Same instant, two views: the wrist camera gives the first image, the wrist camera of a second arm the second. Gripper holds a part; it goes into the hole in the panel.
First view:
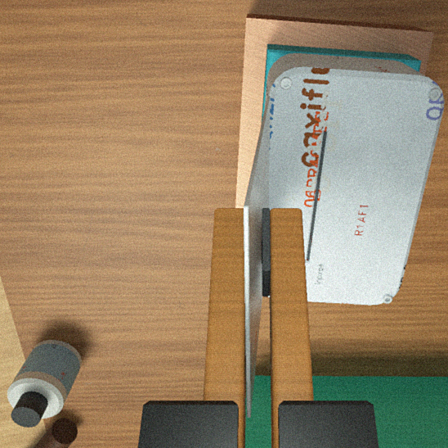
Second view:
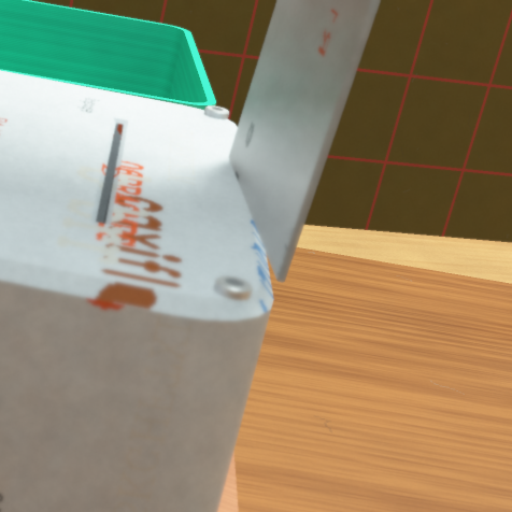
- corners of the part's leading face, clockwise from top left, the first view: (267, 99), (270, 99), (268, 229), (266, 229)
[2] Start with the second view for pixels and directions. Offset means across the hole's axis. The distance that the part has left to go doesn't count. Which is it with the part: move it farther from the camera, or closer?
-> Move it farther from the camera, 10.7 mm.
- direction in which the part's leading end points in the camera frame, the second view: [-0.22, 0.90, 0.37]
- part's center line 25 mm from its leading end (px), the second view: (311, 27)
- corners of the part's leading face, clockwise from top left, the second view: (228, 160), (234, 162), (282, 279), (274, 277)
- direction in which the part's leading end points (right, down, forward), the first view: [0.07, -0.43, 0.90]
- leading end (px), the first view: (268, 169)
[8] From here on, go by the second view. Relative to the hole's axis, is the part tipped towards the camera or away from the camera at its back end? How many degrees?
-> away, 1°
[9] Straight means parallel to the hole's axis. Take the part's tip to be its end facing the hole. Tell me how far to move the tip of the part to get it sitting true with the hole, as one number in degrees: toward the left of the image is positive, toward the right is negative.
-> -4°
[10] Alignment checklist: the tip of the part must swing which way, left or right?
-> right
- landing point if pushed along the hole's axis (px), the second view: (251, 215)
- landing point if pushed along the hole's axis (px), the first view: (268, 168)
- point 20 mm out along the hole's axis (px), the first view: (322, 225)
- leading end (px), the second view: (252, 211)
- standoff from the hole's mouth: 0.4 mm
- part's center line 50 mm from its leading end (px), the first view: (259, 236)
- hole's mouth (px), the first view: (316, 200)
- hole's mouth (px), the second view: (112, 163)
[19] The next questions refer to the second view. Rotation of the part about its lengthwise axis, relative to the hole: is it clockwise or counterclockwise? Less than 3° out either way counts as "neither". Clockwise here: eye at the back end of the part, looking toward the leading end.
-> counterclockwise
